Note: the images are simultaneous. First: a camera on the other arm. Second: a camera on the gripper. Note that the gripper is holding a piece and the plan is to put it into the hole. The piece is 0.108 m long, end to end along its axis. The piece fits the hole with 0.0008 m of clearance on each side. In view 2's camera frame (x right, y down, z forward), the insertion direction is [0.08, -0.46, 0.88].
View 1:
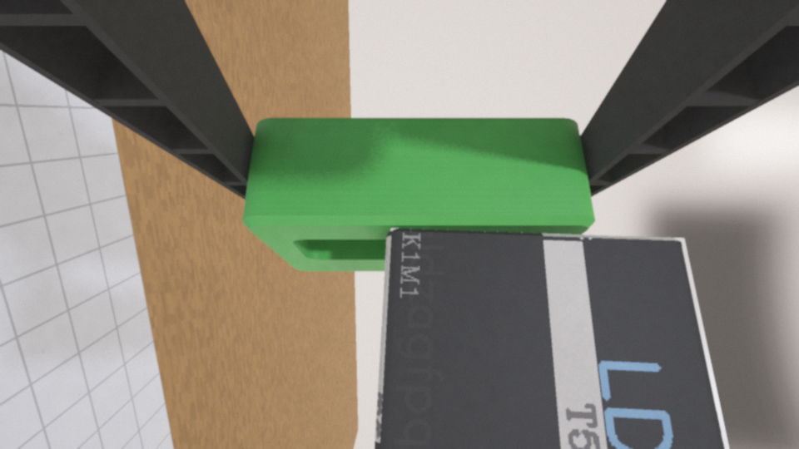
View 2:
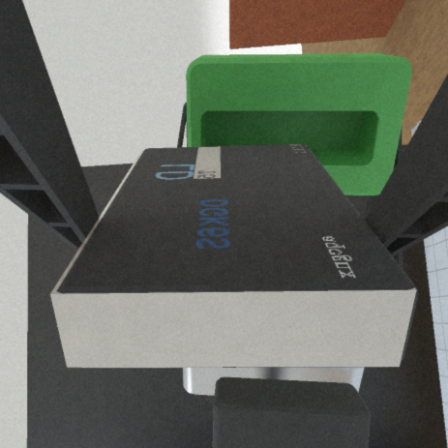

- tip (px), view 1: (522, 243)
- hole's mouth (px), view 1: (421, 250)
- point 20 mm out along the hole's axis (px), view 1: (423, 324)
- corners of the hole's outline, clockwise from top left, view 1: (289, 239), (558, 239), (531, 259), (308, 259)
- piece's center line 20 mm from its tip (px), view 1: (527, 327)
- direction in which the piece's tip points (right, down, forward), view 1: [0.04, -0.94, 0.33]
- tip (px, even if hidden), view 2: (224, 169)
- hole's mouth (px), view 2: (287, 138)
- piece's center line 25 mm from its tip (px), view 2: (225, 189)
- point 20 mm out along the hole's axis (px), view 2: (292, 151)
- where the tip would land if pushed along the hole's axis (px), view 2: (225, 168)
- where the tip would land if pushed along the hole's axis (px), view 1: (521, 237)

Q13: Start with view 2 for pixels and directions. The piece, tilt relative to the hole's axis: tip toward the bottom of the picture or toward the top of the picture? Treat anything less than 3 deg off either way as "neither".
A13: neither

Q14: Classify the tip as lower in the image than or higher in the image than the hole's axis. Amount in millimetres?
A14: 12.4 mm lower

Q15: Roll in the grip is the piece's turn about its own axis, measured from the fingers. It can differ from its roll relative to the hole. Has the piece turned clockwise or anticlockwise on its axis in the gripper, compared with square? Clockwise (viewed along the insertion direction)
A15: anticlockwise

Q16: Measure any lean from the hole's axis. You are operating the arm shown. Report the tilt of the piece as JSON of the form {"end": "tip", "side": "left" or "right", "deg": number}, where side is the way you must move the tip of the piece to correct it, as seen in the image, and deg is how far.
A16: {"end": "tip", "side": "right", "deg": 2.5}

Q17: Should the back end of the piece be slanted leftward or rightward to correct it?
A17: It should be slanted leftward.

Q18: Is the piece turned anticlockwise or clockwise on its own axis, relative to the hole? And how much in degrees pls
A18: 1.5 deg anticlockwise

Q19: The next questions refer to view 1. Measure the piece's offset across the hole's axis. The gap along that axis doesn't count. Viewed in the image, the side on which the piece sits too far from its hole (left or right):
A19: Right
